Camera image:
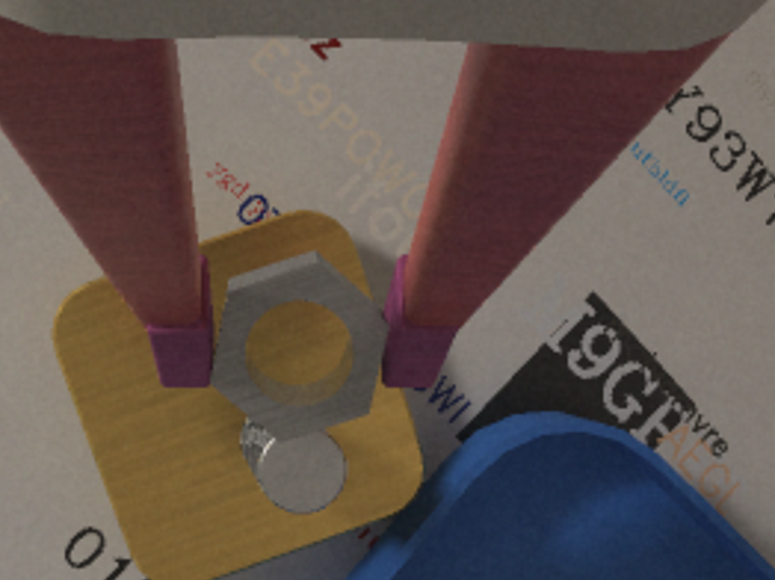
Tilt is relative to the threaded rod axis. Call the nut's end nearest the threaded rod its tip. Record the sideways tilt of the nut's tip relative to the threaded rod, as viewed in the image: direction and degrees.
Right, 4°
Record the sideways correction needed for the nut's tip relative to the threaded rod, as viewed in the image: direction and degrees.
Left, 4°
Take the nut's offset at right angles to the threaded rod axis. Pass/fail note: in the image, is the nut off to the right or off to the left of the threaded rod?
Off to the left
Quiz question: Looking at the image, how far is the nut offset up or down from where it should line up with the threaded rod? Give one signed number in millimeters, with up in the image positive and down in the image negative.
+23.3 mm
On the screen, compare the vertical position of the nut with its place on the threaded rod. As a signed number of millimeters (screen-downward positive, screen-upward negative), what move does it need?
+23.3 mm
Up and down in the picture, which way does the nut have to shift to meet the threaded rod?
Down
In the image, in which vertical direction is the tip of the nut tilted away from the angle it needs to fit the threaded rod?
Up
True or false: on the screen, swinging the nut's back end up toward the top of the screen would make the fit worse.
False
